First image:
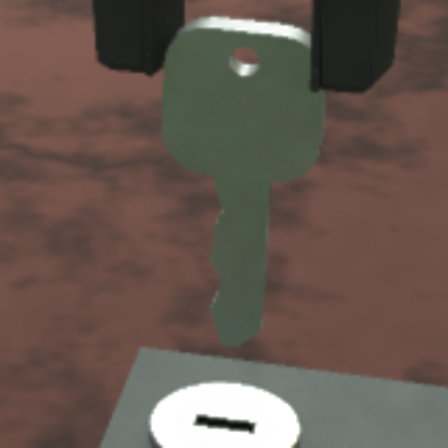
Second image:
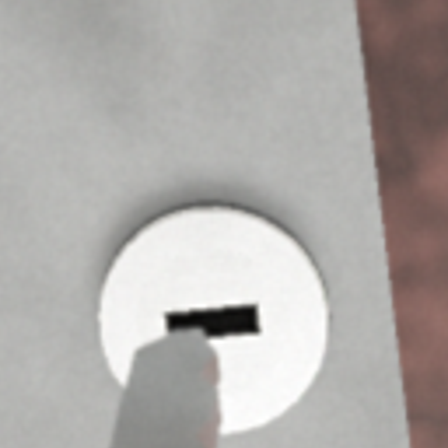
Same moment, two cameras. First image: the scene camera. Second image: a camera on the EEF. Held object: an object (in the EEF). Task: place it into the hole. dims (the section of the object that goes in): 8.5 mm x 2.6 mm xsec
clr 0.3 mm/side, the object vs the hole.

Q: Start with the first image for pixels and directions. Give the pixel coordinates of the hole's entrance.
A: (224, 423)
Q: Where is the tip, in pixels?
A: (230, 341)
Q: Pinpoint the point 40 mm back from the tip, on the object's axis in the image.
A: (245, 81)
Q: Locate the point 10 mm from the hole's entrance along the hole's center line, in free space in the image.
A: (228, 365)
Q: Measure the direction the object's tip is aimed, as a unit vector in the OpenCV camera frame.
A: [-0.05, 0.89, 0.45]
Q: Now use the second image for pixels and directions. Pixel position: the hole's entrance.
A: (212, 323)
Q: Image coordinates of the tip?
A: (187, 345)
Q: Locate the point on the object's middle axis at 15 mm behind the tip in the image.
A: (176, 419)
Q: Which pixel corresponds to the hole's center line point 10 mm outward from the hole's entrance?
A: (207, 363)
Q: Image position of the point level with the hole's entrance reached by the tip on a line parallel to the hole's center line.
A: (197, 278)
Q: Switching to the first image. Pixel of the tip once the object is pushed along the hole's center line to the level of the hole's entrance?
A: (225, 441)
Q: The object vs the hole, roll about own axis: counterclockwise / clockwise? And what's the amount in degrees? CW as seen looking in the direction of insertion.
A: 0 degrees
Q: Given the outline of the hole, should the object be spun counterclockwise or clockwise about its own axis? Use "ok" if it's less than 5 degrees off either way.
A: ok
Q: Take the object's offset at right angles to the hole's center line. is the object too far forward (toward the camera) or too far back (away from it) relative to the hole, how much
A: too far forward, 4.6 mm
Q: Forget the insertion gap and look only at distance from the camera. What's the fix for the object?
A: Move it away from the camera.
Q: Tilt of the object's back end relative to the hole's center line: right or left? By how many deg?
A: 0 degrees
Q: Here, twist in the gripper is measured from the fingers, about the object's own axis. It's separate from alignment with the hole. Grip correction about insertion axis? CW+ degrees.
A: +8°
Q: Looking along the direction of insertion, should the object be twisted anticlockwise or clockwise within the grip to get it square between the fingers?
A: clockwise
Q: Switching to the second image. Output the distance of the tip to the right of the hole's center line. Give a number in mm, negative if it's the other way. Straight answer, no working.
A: -1.9
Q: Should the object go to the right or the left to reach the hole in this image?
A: The right
